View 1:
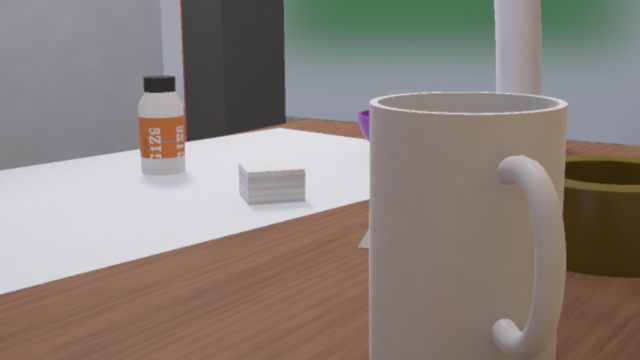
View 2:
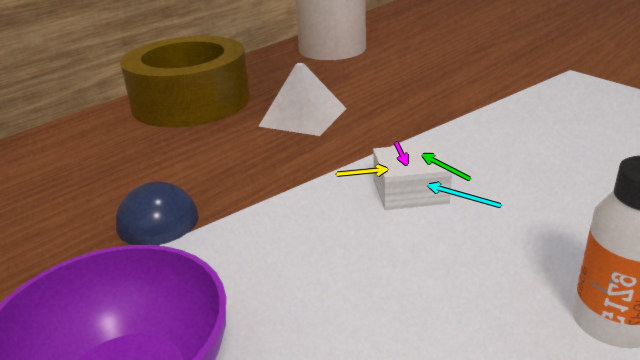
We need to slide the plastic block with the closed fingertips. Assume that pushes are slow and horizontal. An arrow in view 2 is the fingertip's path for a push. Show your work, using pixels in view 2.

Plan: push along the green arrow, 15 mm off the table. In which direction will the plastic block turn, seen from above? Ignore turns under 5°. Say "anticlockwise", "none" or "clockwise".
Center of mass: (410, 175)
Path: (468, 178) to (424, 155)
Looking along the push, its line passes 24 mm right of the center of mass.
Pushing on the right turns it counterclockwise.
Answer: anticlockwise
